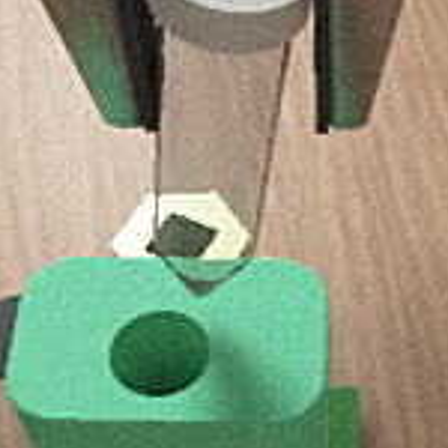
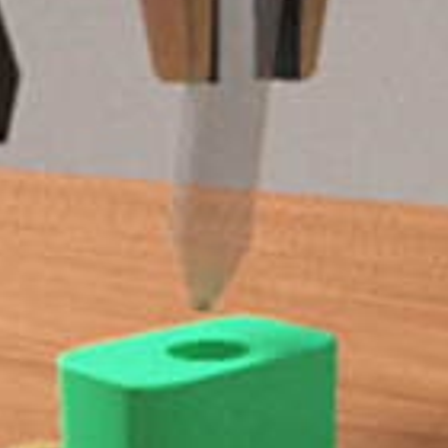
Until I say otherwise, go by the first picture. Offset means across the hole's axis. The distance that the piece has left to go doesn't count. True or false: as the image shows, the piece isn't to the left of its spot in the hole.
True
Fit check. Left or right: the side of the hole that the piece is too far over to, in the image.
Right
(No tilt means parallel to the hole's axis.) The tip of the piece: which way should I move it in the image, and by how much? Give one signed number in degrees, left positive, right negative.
-8°
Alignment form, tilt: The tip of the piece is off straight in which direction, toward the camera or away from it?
The tip is off straight by 4° away from the camera.
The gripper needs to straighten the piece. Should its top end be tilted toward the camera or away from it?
away
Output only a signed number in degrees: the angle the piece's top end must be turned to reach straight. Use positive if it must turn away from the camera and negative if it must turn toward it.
4
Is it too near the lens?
No
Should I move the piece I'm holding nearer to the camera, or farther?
I should move it nearer.
